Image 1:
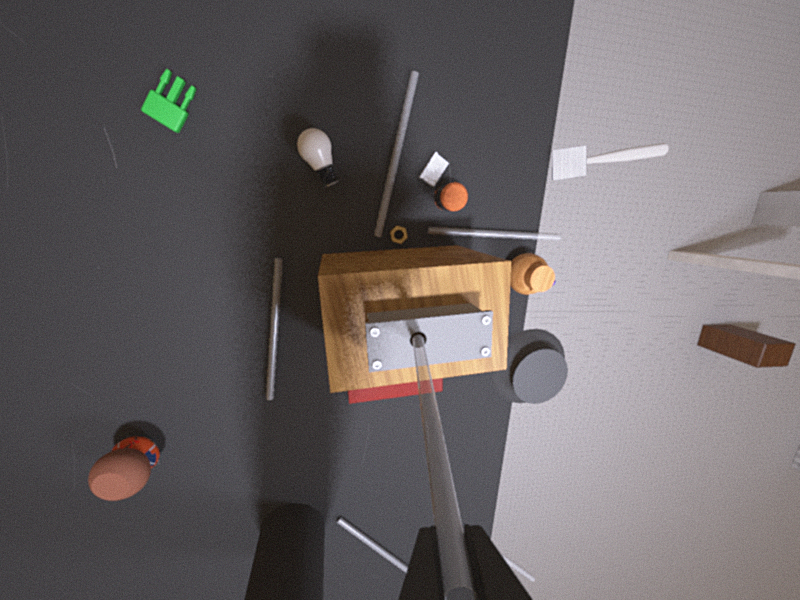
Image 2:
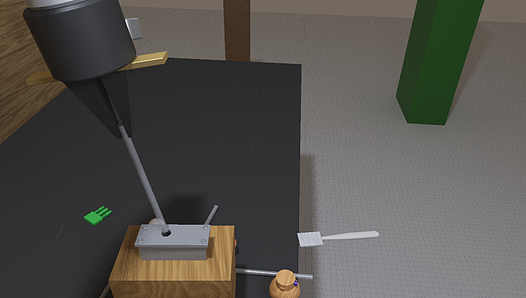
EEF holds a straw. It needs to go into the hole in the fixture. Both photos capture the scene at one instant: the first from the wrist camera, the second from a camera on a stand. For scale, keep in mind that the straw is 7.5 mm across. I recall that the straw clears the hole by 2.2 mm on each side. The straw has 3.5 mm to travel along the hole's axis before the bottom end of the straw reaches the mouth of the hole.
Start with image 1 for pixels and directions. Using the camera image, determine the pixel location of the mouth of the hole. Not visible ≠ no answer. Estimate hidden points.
[418, 339]
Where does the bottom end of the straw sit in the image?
[418, 340]
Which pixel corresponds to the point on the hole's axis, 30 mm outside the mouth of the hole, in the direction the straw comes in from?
[430, 358]
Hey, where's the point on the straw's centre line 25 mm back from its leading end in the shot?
[420, 356]
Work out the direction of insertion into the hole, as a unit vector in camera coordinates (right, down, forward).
[-0.19, -0.26, 0.95]
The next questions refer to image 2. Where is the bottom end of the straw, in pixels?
[165, 230]
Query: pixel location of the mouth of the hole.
[166, 233]
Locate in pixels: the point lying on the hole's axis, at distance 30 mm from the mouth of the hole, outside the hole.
[163, 215]
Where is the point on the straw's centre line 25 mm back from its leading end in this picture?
[159, 215]
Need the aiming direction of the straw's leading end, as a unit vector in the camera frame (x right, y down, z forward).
[0.16, 0.82, 0.55]
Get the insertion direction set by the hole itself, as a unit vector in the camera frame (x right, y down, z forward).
[-0.02, 0.83, 0.56]
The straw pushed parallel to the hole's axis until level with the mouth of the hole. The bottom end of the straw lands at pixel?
[165, 232]
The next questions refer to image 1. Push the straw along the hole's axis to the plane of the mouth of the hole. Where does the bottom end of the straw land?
[416, 338]
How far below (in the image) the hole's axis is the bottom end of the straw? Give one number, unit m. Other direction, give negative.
-0.0011
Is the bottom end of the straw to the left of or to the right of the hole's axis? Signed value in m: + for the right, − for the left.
-0.0010
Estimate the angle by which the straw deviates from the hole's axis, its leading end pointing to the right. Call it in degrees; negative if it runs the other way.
10.2
